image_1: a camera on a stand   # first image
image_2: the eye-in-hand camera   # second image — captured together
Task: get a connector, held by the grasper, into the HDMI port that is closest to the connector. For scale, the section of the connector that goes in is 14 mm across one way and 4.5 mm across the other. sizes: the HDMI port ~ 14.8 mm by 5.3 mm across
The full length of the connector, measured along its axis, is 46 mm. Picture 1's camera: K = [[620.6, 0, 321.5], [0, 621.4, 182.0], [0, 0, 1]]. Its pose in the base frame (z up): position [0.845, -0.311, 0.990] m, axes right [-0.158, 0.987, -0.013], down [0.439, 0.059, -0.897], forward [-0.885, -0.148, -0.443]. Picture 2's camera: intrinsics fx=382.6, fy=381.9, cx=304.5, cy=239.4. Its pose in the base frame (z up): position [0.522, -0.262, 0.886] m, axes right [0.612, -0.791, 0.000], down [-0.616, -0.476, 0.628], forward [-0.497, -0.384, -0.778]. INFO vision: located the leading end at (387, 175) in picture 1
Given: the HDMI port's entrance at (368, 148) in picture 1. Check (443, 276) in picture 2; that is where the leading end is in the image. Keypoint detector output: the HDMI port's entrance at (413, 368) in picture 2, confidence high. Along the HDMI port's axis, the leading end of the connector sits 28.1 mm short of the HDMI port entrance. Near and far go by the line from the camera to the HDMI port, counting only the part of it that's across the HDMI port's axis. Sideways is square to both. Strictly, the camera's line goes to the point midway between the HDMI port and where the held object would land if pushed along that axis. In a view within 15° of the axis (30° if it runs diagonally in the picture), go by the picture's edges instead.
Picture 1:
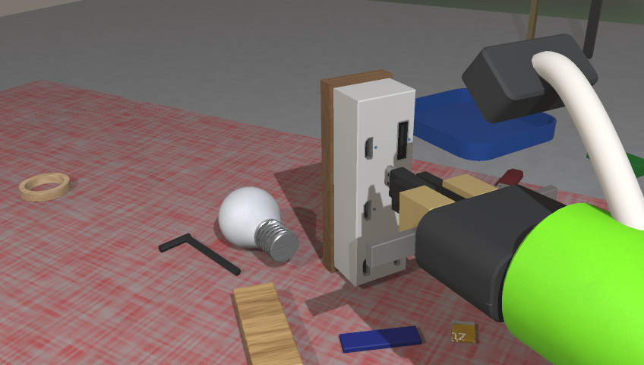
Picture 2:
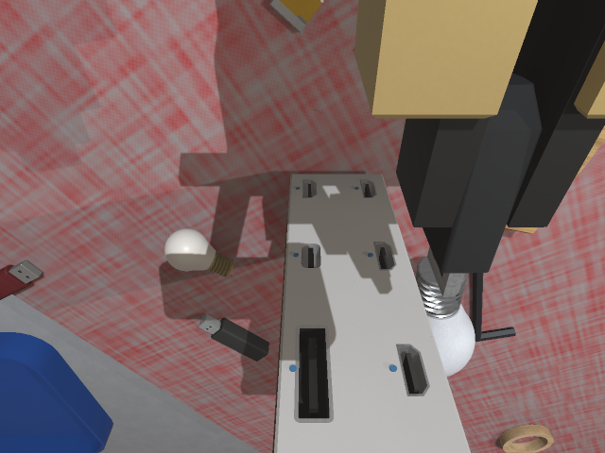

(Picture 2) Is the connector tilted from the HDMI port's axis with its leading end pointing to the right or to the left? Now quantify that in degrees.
right, 1.4 degrees

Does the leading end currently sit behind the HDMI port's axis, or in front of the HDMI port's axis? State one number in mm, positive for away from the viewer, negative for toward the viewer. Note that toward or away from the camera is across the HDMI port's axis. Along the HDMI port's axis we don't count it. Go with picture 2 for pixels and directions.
8.1

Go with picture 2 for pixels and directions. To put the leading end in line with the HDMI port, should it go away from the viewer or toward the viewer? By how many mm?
toward, 8.1 mm

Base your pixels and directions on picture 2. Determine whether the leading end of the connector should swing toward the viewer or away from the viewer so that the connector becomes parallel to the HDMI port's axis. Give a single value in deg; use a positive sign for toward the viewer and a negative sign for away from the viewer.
-0.4
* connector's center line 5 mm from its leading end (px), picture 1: (391, 178)
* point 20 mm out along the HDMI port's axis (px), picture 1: (385, 159)
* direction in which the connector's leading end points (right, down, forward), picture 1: [-0.50, -0.39, 0.77]
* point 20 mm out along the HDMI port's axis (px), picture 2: (428, 321)
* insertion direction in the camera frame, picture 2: [0.00, 0.78, 0.63]
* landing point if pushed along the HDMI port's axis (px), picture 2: (421, 346)
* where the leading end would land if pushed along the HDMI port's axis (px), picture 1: (363, 159)

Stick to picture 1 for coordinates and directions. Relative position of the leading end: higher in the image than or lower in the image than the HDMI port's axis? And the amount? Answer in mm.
lower, 8.0 mm

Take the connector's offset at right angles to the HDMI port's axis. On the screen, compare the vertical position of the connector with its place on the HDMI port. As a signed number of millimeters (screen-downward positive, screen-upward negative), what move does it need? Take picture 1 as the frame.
-8.0 mm
